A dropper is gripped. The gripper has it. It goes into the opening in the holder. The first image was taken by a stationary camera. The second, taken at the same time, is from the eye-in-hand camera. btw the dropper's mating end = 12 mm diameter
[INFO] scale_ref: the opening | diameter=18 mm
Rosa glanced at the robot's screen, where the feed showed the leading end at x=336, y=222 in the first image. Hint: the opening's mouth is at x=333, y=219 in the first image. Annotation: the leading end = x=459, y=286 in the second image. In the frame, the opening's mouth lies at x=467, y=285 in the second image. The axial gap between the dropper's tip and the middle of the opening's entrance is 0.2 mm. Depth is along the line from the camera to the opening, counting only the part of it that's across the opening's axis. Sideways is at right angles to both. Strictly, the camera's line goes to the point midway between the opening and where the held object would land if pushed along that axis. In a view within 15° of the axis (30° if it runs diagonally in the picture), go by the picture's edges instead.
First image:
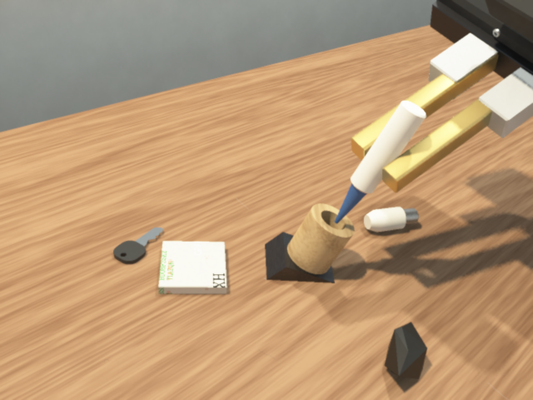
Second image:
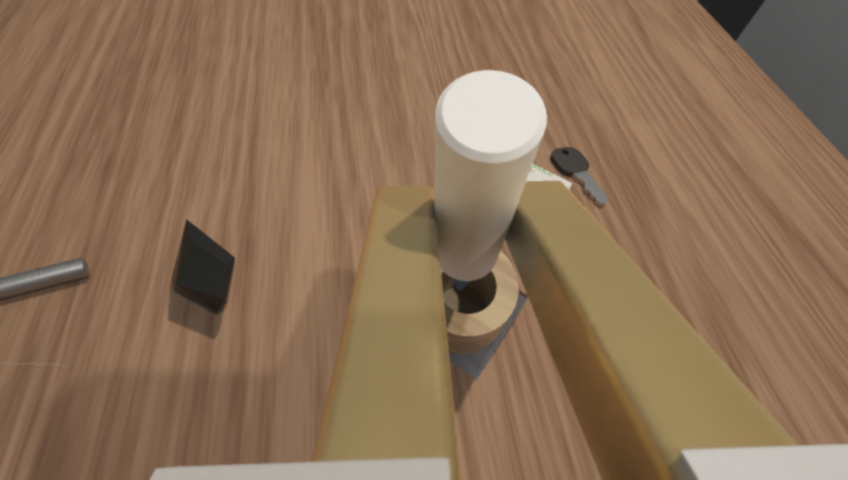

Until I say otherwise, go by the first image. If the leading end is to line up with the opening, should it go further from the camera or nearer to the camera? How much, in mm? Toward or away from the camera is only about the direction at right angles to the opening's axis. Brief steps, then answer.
The first image: leading end at x=336, y=222, opening at x=333, y=219
The second image: leading end at x=459, y=286, opening at x=467, y=285
Let g be the gap along the axis, d the offset away from the first image's camera, and s the offset to the right in the first image
s ≈ 2.4 mm
In the first image it looks -0.3 mm out along the axis: 0.88 g + 0.48 d = -0.3
In the second image it looks -0.9 mm out along the axis: 0.29 g - 0.7 d - 0.66 s = -0.9
Solving: g = 0.2 mm, d = -0.9 mm
Answer: further, 0.9 mm

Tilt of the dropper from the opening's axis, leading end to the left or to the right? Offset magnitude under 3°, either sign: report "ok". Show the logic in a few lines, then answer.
Leading end at x=336, y=222
50 mm back along its center line: x=378, y=161
If it were straight, that would be at x=378, y=161
The difference has a component of 0.1 px to the right
At about 1.71 px/mm, that's 0.1 / 1.71 = 0.1 mm
Its rear end leans asin(0.1 / 50) = 0° that way
Answer: ok

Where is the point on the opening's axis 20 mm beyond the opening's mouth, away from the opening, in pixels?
x=349, y=196

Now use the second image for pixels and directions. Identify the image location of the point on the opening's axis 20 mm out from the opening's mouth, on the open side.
x=472, y=264

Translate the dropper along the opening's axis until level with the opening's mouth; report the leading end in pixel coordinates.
x=459, y=286

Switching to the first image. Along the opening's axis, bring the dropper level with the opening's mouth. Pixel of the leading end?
x=335, y=222
